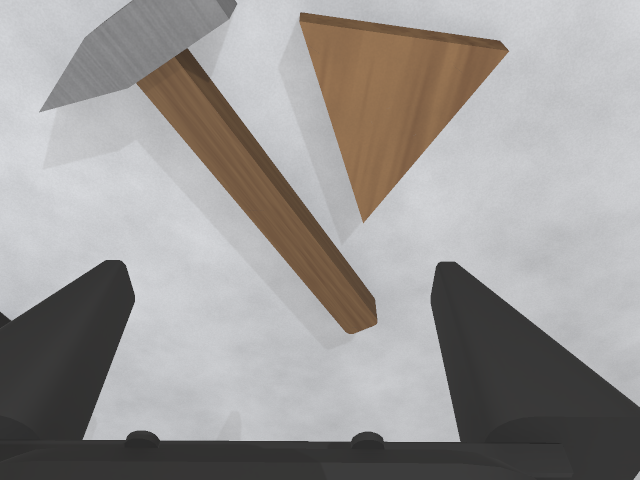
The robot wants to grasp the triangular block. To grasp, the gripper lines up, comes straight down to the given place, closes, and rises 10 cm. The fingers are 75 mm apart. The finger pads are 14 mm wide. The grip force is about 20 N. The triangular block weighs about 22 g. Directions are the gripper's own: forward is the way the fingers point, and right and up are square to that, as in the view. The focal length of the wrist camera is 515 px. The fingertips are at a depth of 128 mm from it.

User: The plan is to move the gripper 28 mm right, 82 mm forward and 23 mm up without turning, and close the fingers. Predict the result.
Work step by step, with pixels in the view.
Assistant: Open fingertips: [267, 71] and [484, 72]
Their height above the table: 21 mm
Way in: clear.
Between the pads: nothing. They close 9 mm short of it.
Answer: The fingers miss it, and close on air.
